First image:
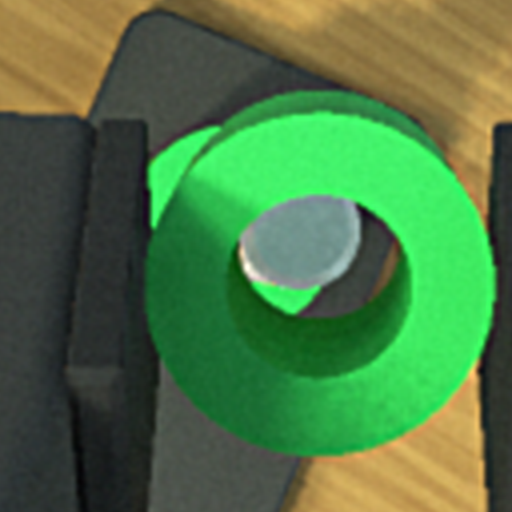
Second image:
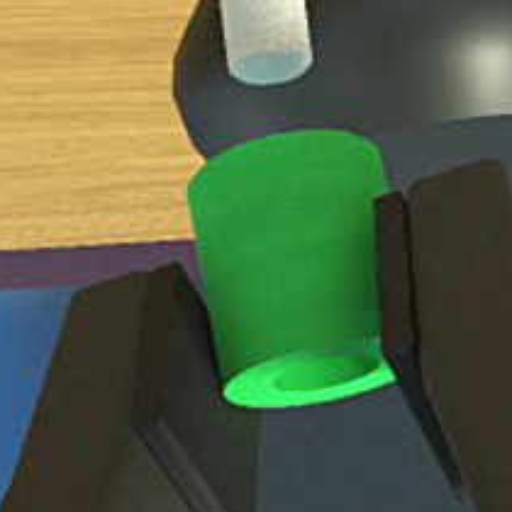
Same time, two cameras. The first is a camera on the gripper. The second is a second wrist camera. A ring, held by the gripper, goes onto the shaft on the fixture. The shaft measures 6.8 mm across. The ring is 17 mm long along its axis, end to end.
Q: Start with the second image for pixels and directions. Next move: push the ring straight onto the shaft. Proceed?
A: Not yet. Tilt the ring's back end 5 degrees to the left and 9 degrees further from the camera, pivoting on its leading end. Then guide it straight on.
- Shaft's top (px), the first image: (301, 229)
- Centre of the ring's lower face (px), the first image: (319, 239)
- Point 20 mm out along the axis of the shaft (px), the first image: (349, 229)
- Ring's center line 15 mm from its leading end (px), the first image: (319, 280)
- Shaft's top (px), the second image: (271, 73)
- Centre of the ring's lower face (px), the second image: (283, 174)
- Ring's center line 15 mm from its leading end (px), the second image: (321, 351)
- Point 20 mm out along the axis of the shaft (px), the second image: (302, 314)
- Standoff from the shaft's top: 9 mm
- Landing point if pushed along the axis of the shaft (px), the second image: (269, 71)
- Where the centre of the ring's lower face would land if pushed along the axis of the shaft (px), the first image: (300, 238)
